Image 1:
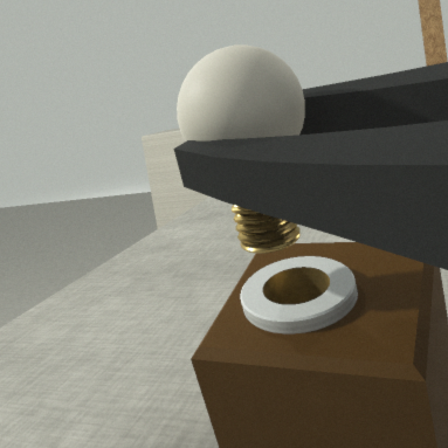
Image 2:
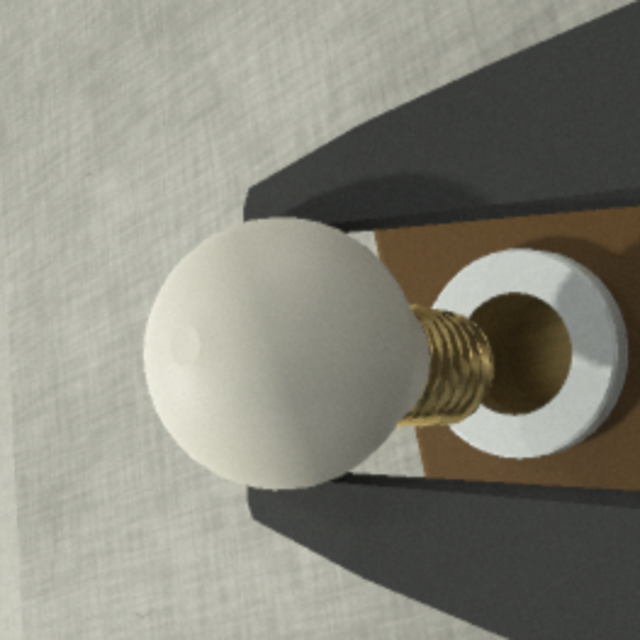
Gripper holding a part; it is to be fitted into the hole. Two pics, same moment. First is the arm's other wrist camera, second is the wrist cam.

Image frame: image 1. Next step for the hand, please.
Tilt the part's tail end 4° closer to the camera, pivoting on its leading end. Shift the part 3 mm right. Then guide it straight in.
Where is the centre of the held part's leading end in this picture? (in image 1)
[270, 240]
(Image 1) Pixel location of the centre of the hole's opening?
[295, 284]
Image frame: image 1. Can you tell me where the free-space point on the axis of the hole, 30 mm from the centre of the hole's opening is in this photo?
[266, 163]
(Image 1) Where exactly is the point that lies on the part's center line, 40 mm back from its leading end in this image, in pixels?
[229, 65]
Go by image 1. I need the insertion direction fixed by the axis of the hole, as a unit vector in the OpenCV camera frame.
[0.27, 0.92, 0.27]
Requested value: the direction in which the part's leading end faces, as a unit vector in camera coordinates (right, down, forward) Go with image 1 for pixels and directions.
[0.25, 0.95, 0.21]
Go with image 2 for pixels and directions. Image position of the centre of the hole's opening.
[512, 354]
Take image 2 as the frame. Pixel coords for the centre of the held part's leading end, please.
[443, 368]
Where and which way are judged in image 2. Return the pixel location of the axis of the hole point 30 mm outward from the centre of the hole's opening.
[378, 356]
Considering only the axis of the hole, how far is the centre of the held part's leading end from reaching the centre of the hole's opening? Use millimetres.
12 mm
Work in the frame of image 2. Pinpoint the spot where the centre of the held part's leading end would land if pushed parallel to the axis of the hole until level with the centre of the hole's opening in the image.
[492, 367]
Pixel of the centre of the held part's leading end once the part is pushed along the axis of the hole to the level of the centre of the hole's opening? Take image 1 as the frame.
[282, 287]
